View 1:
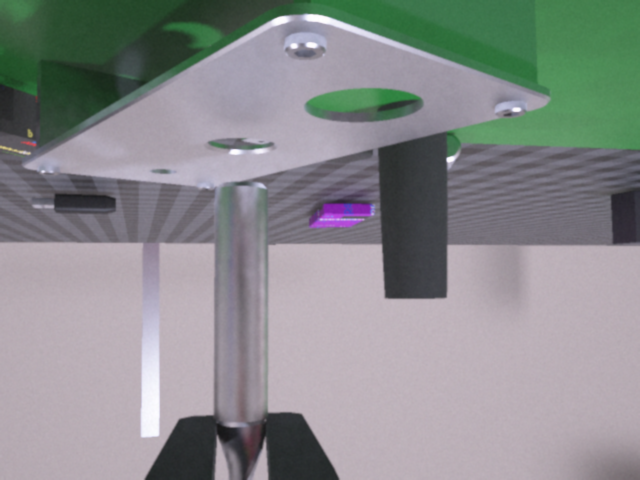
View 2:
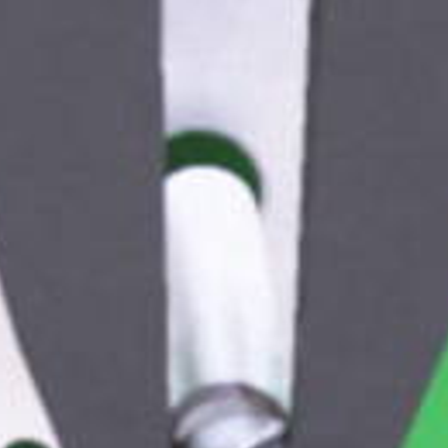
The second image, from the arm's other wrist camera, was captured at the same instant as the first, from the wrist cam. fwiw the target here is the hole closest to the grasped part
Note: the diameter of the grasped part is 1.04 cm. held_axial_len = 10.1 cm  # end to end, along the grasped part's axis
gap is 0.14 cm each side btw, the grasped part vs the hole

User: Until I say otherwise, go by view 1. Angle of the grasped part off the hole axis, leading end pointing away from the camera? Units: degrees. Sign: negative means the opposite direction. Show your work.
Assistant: Leading end at [241, 184]
50 mm back along its center line: [240, 446]
If it were straight, that would be at [242, 446]
The difference has a component of 0.1 px further from the camera
At about 1.43 px/mm, that's 0.1 / 1.43 = 0.1 mm
Its back end leans asin(0.1 / 50) = 0° that way
Answer: 0

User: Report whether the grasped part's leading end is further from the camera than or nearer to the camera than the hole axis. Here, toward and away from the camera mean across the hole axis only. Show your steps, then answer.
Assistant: View 1: leading end at [241, 184], hole at [241, 146]
View 2: leading end at [201, 216], hole at [196, 197]
Let g be the gap along the axis, d the offset away from view 1's camera, and s the offset to the right in view 1
s ≈ 0.1 mm
In view 1 it looks 7.4 mm out along the axis: 0.98 g + 0.22 d = 7.4
In view 2 it looks 1.8 mm out along the axis: 0.38 g + 0.92 d + 0.09 s = 1.8
Solving: g = 7.8 mm, d = -1.3 mm
Answer: Nearer

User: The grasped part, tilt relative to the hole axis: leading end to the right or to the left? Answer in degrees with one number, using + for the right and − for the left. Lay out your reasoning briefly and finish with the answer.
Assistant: Leading end at [241, 184]
50 mm back along its center line: [240, 446]
If it were straight, that would be at [242, 446]
The difference has a component of 1.9 px to the left
At about 5.32 px/mm, that's 1.9 / 5.32 = 0.4 mm
Its back end leans asin(0.4 / 50) = 0° that way
Answer: 0
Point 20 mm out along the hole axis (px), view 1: [241, 247]
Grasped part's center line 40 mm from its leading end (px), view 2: [224, 413]
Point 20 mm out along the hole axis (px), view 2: [207, 282]
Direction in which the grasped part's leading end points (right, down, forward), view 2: [-0.03, -0.57, 0.82]
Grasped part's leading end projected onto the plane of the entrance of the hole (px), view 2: [197, 185]
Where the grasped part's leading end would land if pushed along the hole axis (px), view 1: [241, 144]
